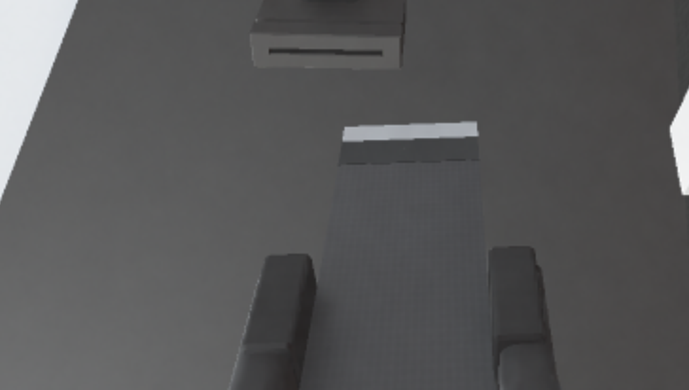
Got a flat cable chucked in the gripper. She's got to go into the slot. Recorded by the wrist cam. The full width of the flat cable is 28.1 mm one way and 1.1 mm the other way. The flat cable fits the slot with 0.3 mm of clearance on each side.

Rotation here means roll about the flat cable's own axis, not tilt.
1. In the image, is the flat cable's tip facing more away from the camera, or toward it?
Away
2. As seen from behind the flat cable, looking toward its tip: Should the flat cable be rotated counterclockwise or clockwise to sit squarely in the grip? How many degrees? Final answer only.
0 degrees
